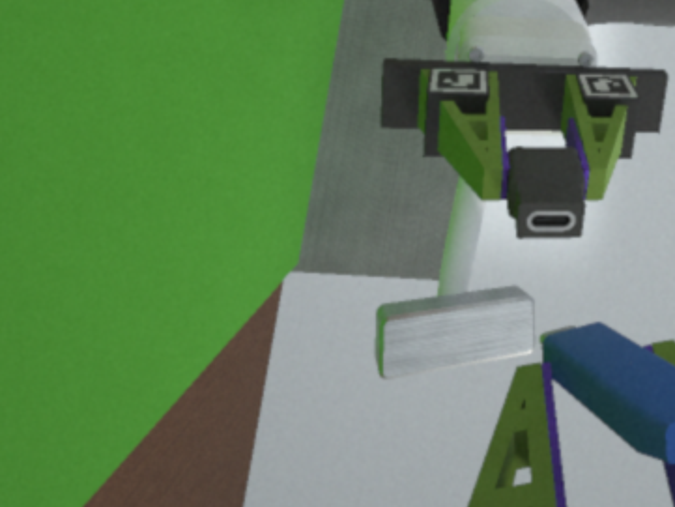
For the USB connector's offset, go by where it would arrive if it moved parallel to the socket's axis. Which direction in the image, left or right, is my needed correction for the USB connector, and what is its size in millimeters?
Right, 2.7 mm
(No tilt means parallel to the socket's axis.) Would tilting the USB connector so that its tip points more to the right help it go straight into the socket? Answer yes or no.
yes
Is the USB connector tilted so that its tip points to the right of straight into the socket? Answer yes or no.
no
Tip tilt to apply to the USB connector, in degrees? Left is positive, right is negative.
-22°
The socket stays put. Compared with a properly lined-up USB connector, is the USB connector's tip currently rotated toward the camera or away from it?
The tip is rotated 21° away from the camera.
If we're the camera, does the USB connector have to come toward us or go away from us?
toward us
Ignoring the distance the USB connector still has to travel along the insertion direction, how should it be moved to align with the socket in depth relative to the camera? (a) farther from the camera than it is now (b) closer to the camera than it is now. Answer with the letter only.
b
